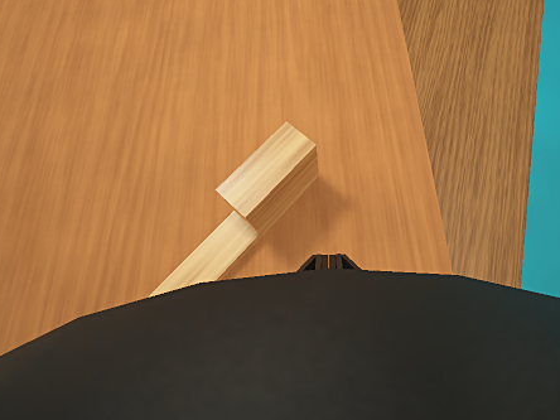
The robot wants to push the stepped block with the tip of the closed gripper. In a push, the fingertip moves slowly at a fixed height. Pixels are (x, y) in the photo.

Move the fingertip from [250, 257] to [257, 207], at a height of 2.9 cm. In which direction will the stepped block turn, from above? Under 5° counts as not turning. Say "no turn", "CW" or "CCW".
no turn
